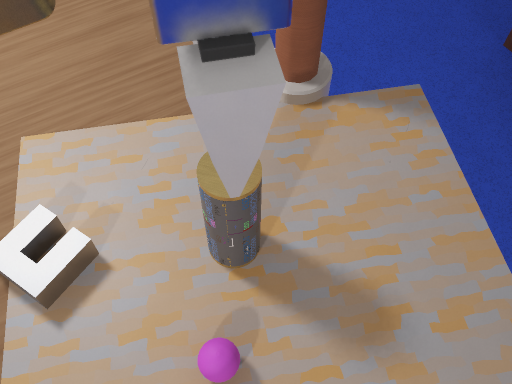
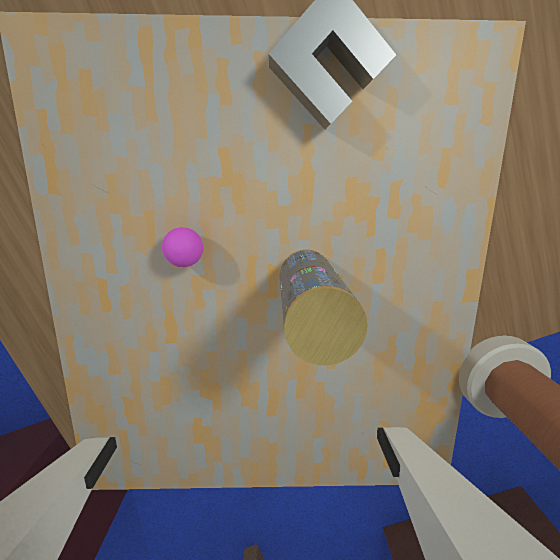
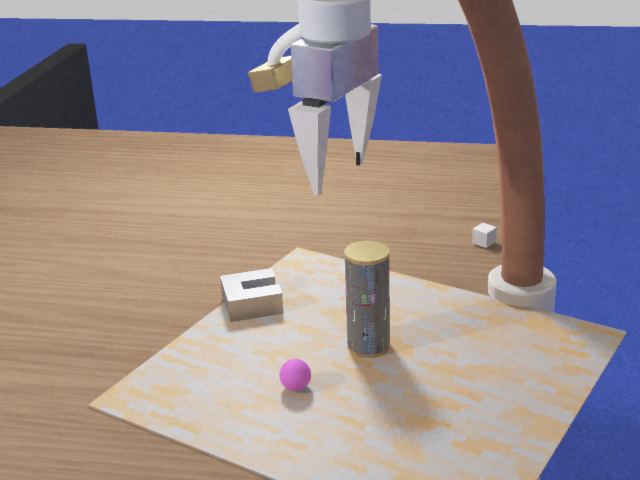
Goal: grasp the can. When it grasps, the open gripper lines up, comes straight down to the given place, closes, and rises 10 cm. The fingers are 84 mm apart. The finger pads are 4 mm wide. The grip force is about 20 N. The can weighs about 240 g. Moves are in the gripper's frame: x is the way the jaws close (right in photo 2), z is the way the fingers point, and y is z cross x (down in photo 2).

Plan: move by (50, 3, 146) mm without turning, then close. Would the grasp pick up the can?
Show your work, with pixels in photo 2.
Open fingertips: (271, 300) and (384, 296)
Their height above the table: 95 mm
Way in: clear.
The fingers overlap it by 39 mm from their tips.
Width at the pads: 52 mm
Once gripped, the pads press on it about 5° from head-on.
Weight: about 240 g
Center of mass: (313, 295), 7 mm horizontally from the middle of where it's gripped
The pads can hold that.
Answer: Yes
